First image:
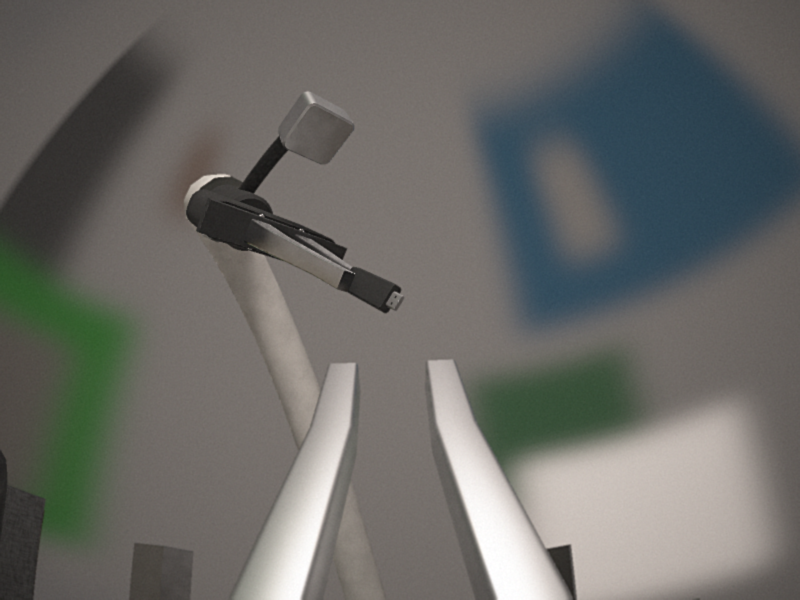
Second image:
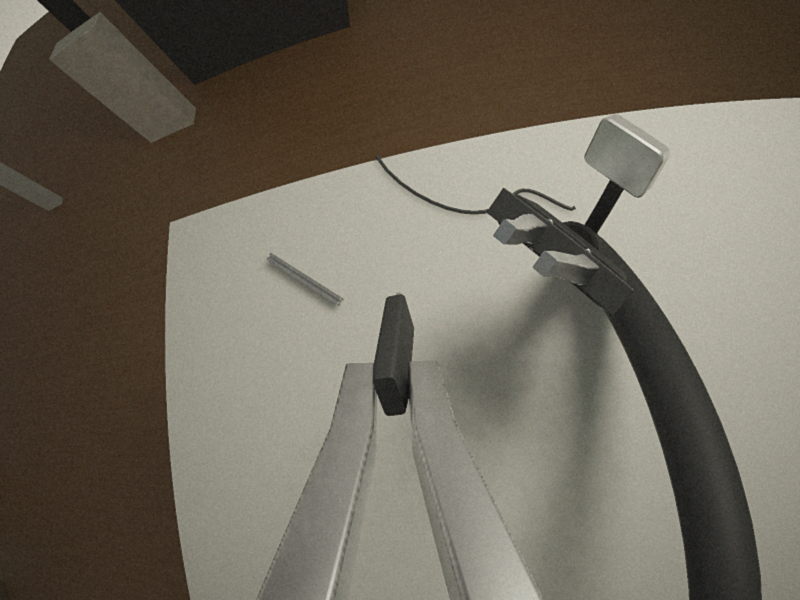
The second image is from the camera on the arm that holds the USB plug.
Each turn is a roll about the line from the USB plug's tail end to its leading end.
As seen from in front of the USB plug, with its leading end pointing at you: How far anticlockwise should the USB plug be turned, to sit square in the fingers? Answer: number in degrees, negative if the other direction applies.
13.5
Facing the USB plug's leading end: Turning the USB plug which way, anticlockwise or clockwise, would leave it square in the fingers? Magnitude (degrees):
Anticlockwise, 13.5°
